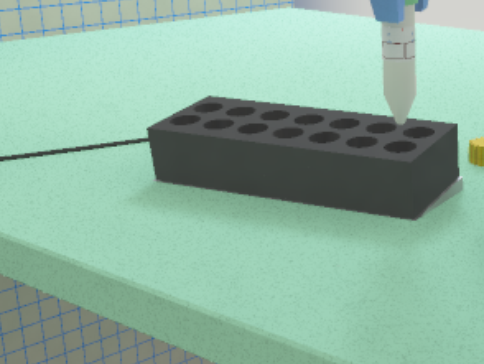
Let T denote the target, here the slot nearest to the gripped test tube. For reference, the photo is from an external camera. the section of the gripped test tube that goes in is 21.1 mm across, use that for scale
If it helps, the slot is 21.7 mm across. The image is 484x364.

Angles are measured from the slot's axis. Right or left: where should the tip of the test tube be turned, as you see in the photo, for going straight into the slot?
right
